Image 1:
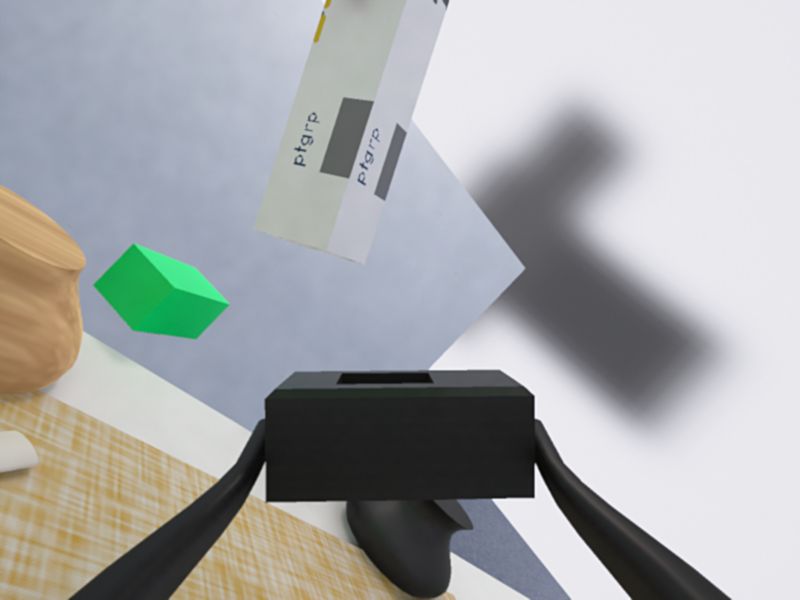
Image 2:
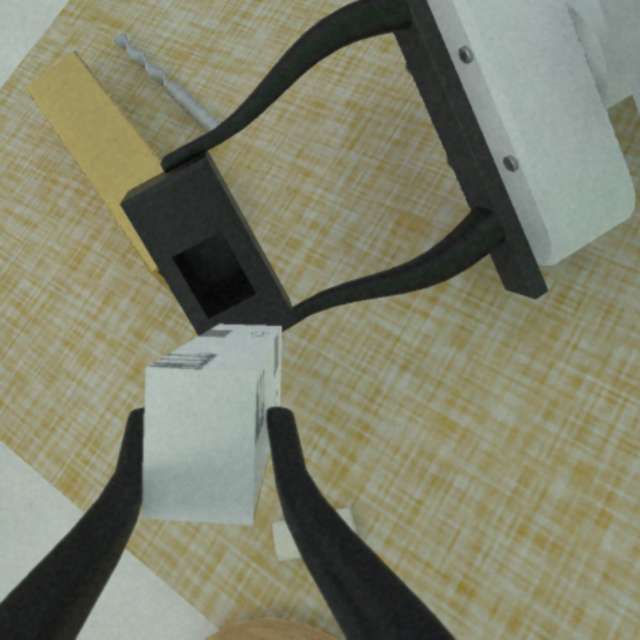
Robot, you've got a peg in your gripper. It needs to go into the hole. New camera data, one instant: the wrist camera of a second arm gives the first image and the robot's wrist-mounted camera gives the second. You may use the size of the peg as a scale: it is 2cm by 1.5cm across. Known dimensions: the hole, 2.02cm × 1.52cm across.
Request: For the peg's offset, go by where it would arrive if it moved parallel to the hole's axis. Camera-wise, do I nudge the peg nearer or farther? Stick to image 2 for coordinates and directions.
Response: nearer

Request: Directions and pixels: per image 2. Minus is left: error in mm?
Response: 7.1 mm

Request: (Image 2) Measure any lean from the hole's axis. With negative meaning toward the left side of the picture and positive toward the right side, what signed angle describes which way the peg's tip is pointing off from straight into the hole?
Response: +7°

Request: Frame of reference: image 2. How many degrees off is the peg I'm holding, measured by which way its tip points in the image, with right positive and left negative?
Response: 7°

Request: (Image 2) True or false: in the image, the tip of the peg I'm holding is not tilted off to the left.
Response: True

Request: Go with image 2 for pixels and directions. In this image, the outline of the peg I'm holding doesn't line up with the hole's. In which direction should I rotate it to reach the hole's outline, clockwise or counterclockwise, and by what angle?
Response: Counterclockwise, 29°.

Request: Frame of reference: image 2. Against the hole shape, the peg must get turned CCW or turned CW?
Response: CCW

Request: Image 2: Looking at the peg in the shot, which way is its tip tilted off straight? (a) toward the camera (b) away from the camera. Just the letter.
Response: b

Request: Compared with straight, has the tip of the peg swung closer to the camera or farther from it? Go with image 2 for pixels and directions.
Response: farther

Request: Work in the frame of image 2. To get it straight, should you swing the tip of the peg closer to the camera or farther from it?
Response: closer
